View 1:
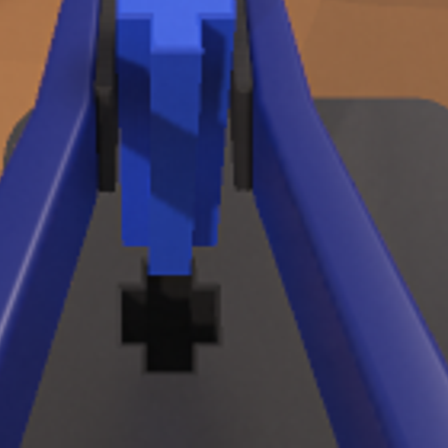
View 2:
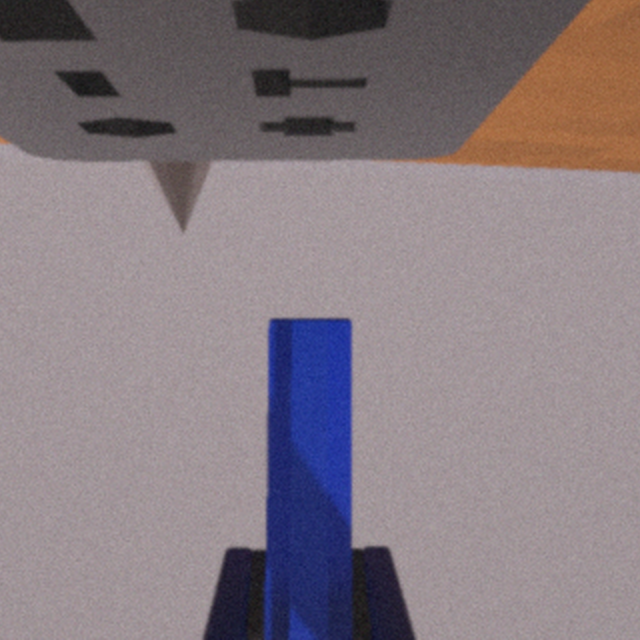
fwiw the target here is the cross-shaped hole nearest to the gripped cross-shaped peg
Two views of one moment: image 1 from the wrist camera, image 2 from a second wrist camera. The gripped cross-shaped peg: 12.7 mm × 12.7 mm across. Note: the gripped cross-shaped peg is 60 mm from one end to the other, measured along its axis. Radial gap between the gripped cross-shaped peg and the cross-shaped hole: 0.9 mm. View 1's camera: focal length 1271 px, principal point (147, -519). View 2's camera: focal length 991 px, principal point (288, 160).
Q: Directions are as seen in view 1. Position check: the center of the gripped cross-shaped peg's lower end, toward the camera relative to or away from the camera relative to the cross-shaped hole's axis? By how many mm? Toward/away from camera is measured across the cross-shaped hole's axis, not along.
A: away, 1 mm

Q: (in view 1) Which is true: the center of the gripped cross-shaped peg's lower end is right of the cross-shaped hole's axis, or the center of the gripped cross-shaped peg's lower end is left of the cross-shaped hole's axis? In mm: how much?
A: 0 mm

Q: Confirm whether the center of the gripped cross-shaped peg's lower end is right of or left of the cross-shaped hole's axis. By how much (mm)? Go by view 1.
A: 0 mm

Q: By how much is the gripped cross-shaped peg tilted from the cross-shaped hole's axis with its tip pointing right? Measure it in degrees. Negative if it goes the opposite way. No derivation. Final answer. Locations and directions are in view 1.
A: -1

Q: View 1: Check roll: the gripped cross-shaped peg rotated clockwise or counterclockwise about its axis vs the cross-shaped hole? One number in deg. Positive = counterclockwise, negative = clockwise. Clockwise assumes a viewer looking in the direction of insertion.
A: 0

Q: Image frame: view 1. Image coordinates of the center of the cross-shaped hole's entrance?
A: (169, 314)

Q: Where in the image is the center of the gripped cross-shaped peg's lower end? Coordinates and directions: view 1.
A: (169, 225)

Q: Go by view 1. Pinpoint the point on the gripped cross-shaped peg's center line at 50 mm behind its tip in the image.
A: (174, 40)

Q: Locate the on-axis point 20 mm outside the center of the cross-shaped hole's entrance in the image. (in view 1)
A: (169, 262)

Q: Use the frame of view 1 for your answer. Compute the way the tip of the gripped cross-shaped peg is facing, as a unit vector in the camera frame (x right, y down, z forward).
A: [0.00, 0.78, 0.62]

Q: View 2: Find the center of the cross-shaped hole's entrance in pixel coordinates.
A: (309, 127)

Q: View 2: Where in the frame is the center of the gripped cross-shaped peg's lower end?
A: (310, 318)

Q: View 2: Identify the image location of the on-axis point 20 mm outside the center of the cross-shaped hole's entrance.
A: (309, 252)

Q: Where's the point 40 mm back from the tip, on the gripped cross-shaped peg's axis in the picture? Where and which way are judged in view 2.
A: (308, 588)

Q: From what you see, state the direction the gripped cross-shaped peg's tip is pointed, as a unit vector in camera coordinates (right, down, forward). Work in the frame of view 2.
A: [0.01, -0.99, 0.16]

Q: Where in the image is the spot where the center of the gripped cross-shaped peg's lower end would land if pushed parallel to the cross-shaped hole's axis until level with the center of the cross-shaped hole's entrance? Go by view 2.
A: (308, 128)

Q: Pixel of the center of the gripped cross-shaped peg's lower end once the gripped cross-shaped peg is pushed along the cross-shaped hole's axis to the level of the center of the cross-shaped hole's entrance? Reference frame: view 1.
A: (169, 308)
